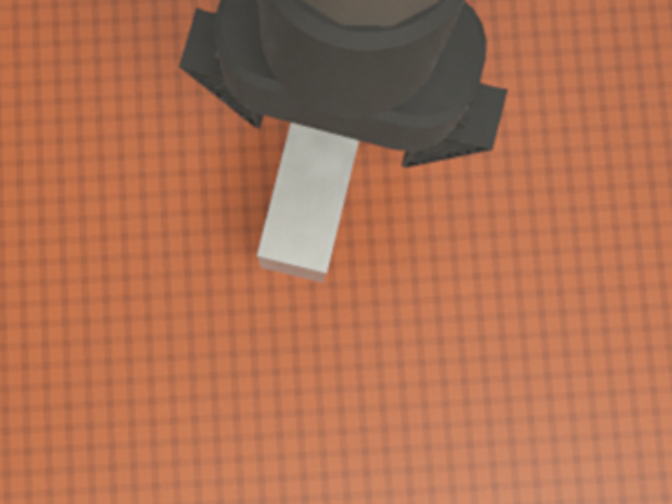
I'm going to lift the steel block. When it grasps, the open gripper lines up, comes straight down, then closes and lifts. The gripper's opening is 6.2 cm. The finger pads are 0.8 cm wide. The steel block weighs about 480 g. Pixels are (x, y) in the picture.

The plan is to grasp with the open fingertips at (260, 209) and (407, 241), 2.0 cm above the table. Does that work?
Yes.
